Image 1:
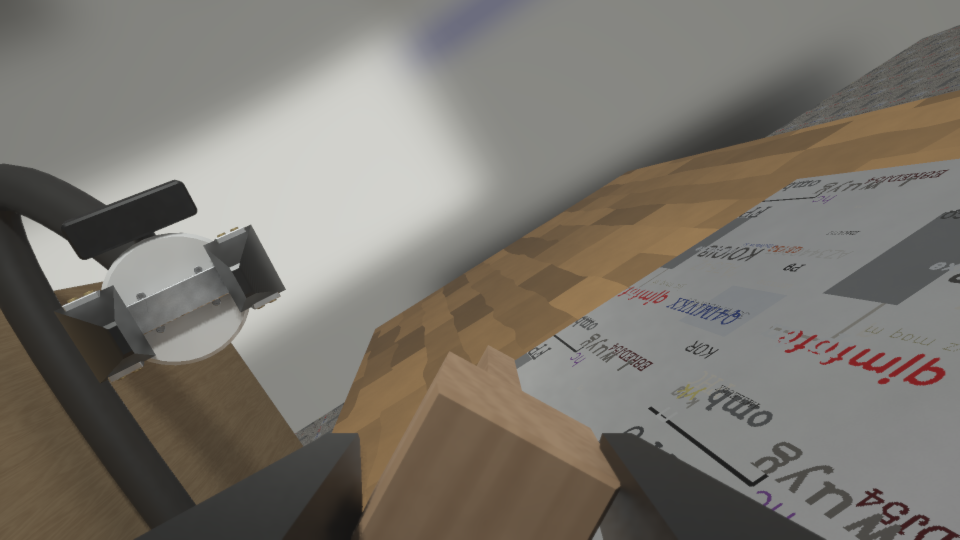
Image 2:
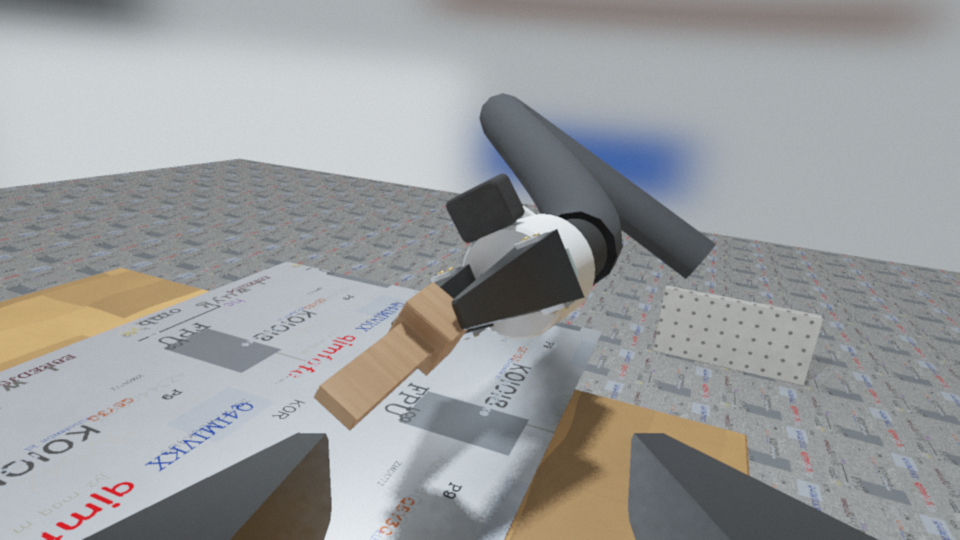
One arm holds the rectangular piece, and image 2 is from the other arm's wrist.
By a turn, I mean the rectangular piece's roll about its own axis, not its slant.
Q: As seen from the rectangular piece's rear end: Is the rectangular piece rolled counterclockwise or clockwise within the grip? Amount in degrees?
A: clockwise, 29 deg
